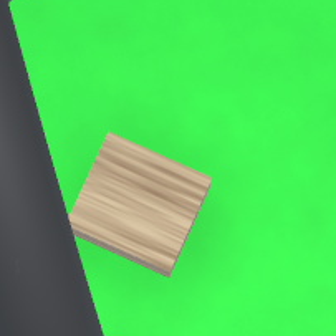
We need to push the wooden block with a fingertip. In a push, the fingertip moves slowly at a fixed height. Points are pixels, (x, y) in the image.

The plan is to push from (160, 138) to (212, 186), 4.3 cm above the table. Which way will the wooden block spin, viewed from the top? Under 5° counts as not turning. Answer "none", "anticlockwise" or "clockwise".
clockwise
